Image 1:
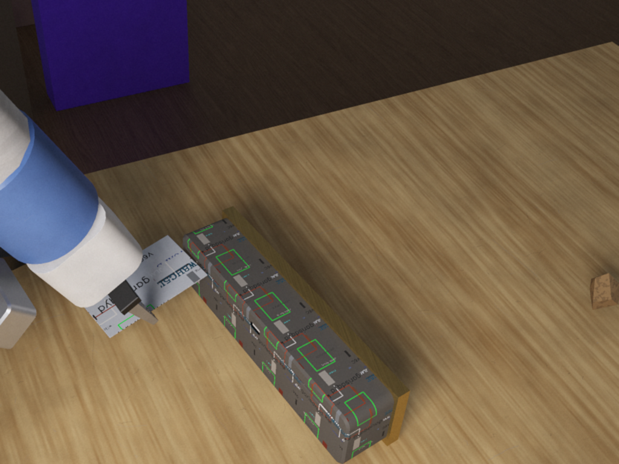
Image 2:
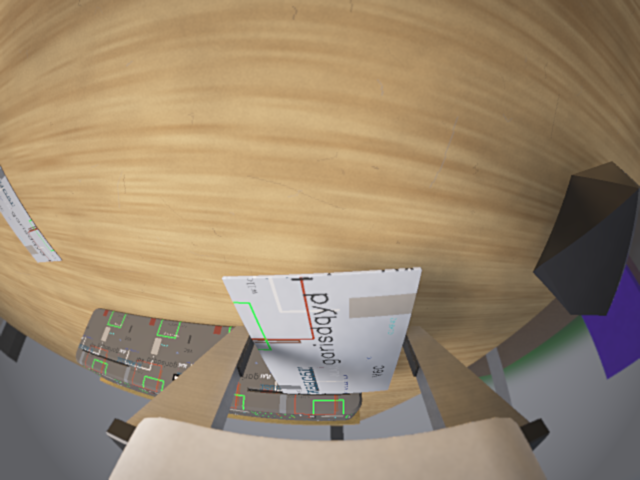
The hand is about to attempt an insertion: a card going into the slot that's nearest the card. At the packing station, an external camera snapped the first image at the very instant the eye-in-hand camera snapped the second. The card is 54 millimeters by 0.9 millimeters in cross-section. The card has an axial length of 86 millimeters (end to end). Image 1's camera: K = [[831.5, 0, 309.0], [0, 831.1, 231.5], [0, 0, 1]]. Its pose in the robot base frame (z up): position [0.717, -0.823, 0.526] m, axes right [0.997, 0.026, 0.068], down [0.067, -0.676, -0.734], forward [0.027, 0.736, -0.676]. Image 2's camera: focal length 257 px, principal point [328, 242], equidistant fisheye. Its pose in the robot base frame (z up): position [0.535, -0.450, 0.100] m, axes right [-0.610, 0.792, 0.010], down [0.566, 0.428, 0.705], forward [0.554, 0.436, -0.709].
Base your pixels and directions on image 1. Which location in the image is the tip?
[187, 254]

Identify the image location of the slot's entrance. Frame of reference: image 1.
[203, 268]

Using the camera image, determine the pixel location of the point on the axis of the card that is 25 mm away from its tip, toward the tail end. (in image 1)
[160, 271]

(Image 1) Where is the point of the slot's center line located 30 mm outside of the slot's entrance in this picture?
[169, 284]

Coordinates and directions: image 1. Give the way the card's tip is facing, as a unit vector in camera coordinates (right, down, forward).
[0.76, -0.50, 0.41]

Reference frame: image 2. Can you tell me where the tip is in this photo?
[335, 392]

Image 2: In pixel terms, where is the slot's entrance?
[298, 392]

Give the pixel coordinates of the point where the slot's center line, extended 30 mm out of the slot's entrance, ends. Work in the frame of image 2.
[290, 378]

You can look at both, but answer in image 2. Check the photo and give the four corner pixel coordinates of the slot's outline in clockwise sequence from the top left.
[250, 388], [347, 391], [348, 393], [250, 390]

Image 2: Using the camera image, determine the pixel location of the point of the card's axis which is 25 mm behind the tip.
[332, 373]

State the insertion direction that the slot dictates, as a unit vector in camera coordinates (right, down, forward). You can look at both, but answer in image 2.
[0.00, 0.71, 0.70]

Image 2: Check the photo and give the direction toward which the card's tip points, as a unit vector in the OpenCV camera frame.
[0.07, 0.80, 0.59]

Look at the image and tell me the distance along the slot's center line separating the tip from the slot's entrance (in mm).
3.2

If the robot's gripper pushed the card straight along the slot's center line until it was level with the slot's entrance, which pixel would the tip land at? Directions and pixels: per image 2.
[335, 394]

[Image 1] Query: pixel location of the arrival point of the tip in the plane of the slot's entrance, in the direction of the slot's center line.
[190, 253]

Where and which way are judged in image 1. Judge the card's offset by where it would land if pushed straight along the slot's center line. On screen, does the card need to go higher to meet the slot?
No

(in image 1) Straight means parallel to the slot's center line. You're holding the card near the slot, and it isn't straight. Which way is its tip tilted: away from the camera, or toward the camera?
toward

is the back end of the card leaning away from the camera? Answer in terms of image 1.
yes

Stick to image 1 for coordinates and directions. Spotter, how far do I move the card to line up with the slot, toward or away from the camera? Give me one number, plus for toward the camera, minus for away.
+12.5 mm

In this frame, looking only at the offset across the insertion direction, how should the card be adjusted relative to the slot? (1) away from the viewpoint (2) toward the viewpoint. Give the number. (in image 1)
2

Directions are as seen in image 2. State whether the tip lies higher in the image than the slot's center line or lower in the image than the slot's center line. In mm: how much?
0.4 mm lower

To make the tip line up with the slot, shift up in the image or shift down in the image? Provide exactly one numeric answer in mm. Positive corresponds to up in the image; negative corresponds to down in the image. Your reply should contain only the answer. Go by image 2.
+0.4
